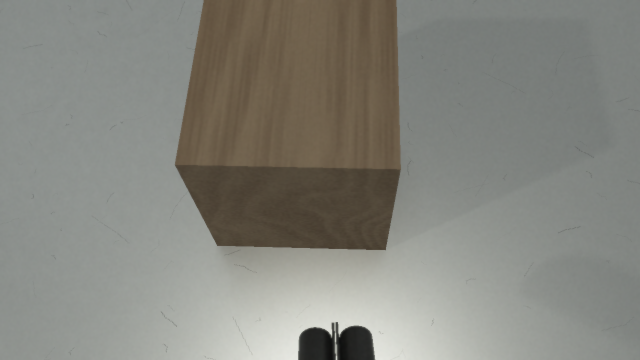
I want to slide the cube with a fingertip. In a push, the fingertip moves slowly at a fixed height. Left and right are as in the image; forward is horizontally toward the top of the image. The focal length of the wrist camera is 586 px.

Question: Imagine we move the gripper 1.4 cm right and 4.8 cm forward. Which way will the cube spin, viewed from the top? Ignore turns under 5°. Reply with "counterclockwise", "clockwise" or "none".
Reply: counterclockwise
